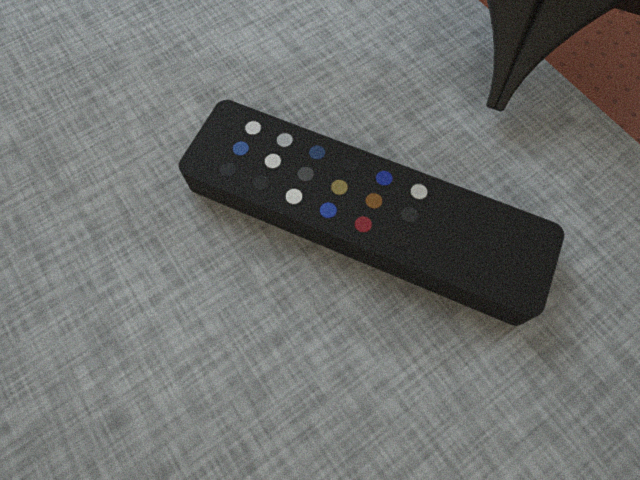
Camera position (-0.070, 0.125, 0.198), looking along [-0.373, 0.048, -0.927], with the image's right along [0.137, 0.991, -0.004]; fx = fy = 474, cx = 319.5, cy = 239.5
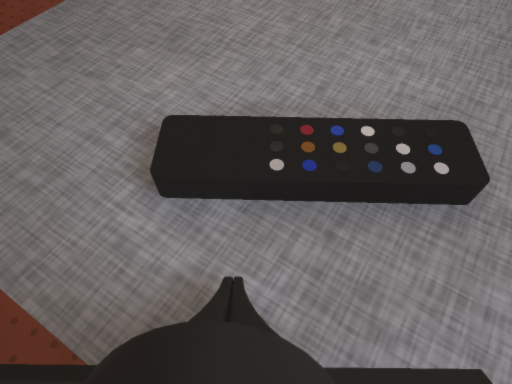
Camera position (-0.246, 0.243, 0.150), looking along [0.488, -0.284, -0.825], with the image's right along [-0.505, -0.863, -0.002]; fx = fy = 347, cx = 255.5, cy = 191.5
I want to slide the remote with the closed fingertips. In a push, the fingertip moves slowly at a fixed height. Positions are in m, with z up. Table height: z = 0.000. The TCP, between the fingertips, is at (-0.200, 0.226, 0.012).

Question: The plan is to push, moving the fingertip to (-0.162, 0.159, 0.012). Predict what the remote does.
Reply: It slides along with almost no turn.
